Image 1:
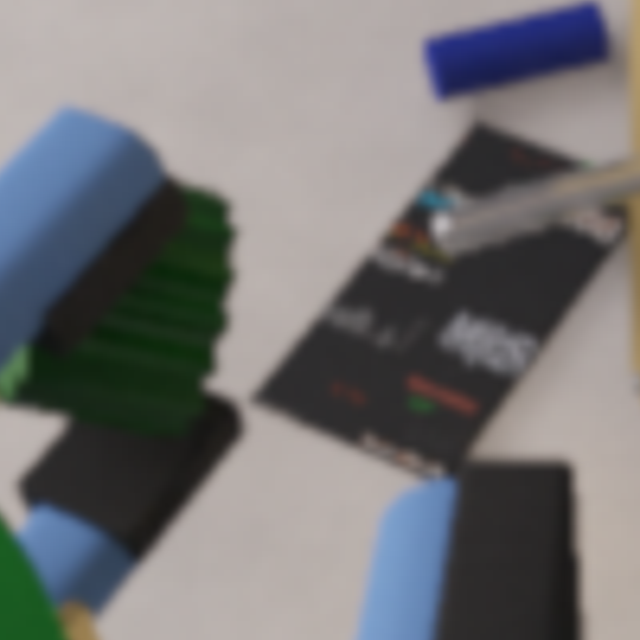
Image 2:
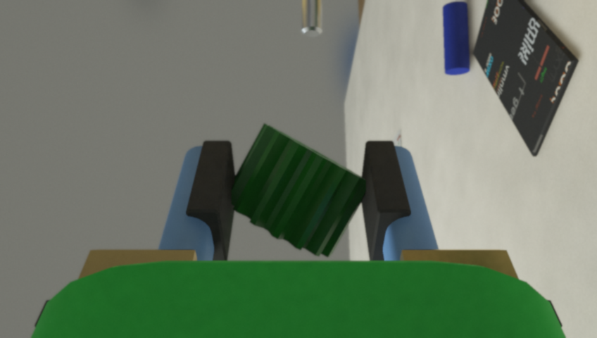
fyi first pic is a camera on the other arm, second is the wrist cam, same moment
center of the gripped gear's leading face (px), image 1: (195, 316)
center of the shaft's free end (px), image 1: (439, 234)
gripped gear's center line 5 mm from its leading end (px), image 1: (155, 307)
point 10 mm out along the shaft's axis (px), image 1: (364, 256)
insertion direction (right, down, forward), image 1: [0.91, -0.32, 0.25]
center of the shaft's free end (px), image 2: (311, 33)
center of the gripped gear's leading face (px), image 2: (318, 153)
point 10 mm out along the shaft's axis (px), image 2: (311, 69)
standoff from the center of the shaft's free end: 3.22 cm
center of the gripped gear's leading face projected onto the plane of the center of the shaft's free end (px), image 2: (317, 33)
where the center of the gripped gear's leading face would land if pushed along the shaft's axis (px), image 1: (440, 243)

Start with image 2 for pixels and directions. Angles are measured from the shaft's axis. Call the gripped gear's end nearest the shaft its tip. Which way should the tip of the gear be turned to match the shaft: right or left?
Left

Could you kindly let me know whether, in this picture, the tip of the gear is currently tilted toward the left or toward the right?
The tip is tilted toward the right.

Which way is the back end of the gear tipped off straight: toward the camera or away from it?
The back end is tipped away from the camera.

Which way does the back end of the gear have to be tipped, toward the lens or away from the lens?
Toward the lens

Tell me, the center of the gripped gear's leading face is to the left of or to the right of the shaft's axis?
right

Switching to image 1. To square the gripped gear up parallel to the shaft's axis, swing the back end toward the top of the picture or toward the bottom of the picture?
down

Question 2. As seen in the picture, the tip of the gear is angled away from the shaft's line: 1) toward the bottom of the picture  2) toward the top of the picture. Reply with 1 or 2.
1
